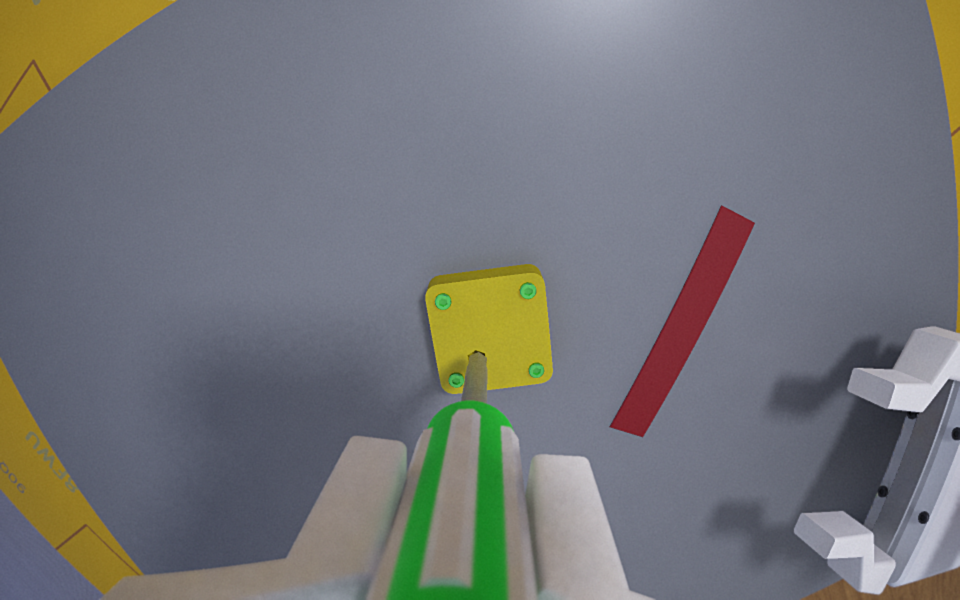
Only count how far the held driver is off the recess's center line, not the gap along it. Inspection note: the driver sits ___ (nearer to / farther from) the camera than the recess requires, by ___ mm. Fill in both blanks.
Nearer to, 7.8 mm
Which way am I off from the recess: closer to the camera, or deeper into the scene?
Closer to the camera.
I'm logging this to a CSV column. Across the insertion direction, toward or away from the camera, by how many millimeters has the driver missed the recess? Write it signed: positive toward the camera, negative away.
7.8
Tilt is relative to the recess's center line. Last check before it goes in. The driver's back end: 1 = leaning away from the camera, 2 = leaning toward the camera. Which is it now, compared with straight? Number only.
2
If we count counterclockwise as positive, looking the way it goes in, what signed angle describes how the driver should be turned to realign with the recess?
12.7°
